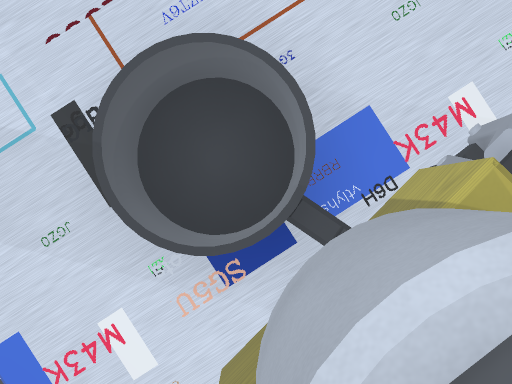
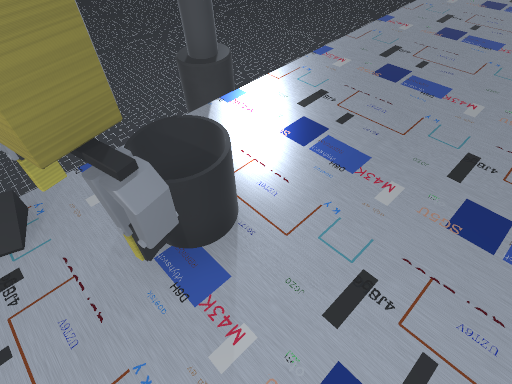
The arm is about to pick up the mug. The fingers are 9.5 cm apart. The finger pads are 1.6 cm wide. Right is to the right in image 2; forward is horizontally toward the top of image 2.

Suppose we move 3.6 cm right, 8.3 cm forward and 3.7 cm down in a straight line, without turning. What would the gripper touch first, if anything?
The mug
